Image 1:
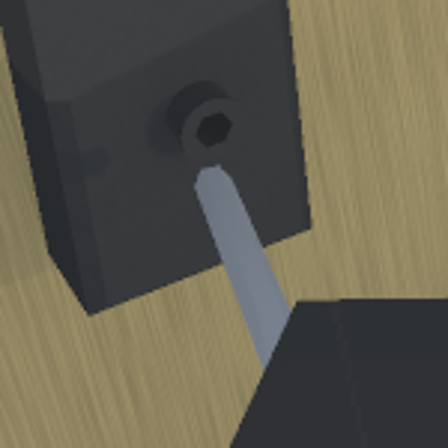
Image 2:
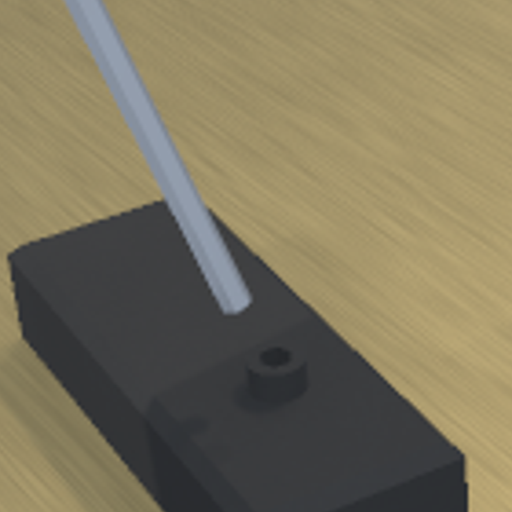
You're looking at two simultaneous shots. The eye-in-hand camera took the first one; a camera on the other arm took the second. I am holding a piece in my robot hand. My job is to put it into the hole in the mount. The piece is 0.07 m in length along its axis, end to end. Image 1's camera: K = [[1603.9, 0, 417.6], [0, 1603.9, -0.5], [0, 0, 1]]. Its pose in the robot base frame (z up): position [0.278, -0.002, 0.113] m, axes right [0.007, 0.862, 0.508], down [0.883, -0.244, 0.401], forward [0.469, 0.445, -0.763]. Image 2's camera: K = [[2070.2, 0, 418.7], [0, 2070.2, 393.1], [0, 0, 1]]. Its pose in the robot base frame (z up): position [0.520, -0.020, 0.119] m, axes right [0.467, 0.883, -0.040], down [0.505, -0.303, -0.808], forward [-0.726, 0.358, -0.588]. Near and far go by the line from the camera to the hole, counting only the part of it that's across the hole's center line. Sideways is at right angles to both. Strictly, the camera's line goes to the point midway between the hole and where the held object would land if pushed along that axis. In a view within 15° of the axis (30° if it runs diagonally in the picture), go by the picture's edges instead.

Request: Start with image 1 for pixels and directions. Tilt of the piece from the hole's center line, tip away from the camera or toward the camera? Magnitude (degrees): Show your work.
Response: If it were straight, the piece would be seen about 40° from end-on
It's seen about 21° from end-on
Its tail end leans 40 - 21 = 19° toward the camera, so its tip points away from the camera
Final answer: Away, 19°
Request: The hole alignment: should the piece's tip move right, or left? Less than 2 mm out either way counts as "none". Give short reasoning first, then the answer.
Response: Tip at [212, 181], hole at [213, 129]
Gap along the axis ≈ 7.5 mm
Pushed straight in, it lands at [178, 141]
Its miss has a component of 34.2 px left
Scale that way ≈ 11.22 px/mm
Offset = 34.2 / 11.22 = 3.0 mm
Final answer: Right
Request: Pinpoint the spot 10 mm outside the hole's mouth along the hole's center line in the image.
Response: [261, 183]
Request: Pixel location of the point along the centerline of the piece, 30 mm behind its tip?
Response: [271, 324]
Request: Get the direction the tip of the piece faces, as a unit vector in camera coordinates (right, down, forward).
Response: [-0.25, -0.22, 0.94]
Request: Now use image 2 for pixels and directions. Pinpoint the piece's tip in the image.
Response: [238, 306]
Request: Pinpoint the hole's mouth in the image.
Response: [275, 357]
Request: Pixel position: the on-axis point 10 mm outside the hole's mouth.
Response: [267, 275]
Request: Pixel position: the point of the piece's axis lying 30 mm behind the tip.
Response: [104, 41]
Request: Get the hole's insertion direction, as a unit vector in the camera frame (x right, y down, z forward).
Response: [0.04, 0.81, 0.59]
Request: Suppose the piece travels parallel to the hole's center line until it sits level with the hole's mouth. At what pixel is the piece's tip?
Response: [244, 367]
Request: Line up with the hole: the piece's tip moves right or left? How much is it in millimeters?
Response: Right, 3.2 mm
